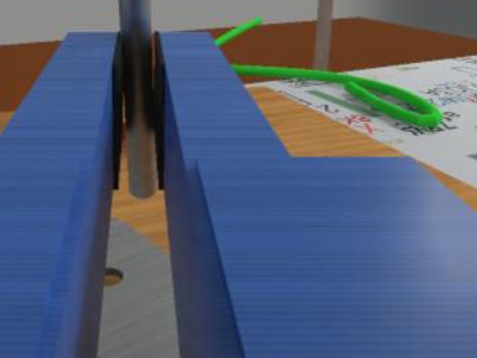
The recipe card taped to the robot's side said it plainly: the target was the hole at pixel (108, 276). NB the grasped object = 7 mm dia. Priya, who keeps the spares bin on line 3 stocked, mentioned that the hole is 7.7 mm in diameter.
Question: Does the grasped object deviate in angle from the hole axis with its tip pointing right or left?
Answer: Right
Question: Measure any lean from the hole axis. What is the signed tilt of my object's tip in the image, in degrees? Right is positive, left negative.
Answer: 2.5°
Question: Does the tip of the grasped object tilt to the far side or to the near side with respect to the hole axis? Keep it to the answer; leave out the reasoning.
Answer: Far side
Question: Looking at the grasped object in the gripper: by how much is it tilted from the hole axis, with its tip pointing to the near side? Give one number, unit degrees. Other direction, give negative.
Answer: -6.5
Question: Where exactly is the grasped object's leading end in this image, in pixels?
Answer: [143, 193]
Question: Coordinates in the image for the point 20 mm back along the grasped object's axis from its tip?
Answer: [139, 119]
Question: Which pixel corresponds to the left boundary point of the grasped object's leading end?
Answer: [133, 193]
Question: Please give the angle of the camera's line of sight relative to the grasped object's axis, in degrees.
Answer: 57.0
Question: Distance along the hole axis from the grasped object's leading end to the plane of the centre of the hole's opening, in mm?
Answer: 22.6 mm
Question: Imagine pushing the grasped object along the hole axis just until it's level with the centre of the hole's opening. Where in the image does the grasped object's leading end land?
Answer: [142, 275]
